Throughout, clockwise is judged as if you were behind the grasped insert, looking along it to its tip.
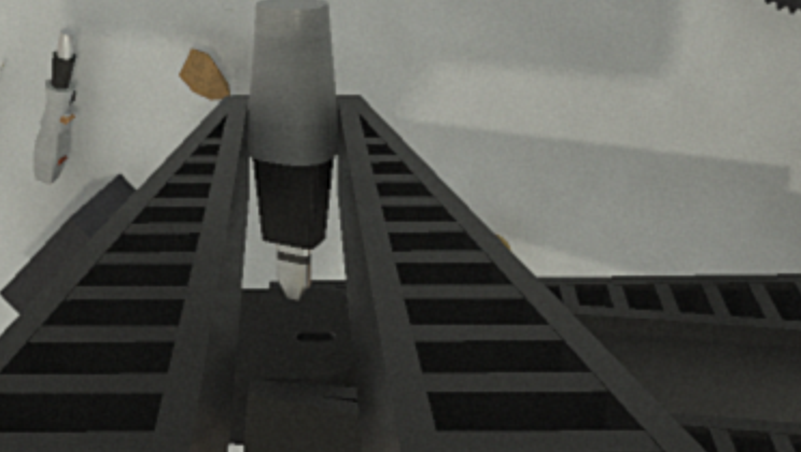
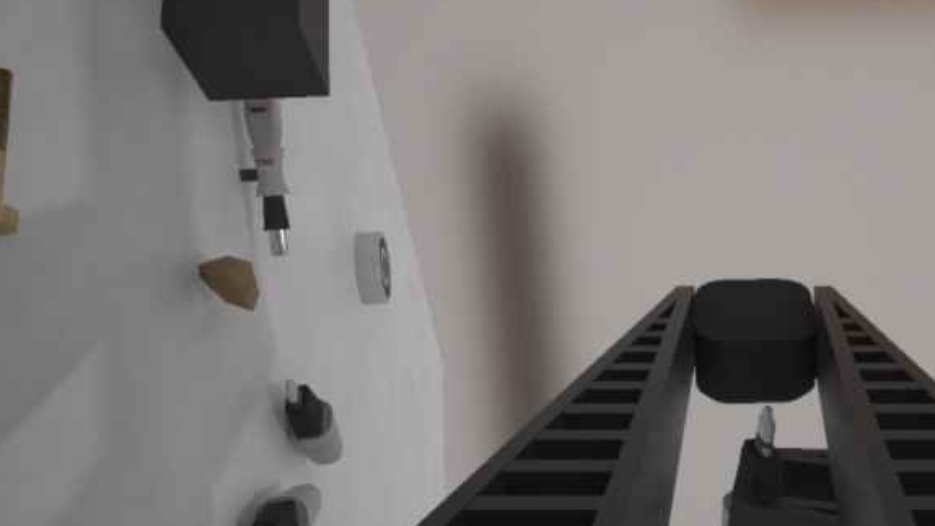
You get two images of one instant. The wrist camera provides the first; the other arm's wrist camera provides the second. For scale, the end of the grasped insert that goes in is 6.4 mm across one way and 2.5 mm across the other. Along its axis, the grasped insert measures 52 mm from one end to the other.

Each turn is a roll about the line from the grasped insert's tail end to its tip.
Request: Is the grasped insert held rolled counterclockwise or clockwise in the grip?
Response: Clockwise
